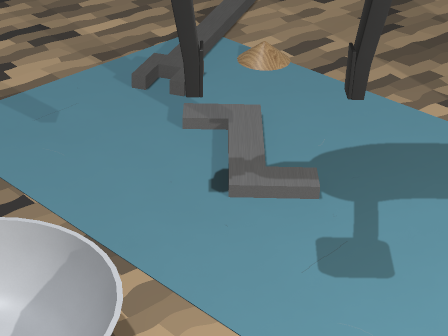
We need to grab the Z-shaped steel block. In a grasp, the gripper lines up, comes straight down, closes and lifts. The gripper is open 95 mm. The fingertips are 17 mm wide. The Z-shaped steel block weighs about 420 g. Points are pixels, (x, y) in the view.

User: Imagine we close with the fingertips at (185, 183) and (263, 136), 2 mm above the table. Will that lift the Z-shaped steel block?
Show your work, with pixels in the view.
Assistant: Way in: a finger hits the Z-shaped steel block at (257, 123).
Answer: No.
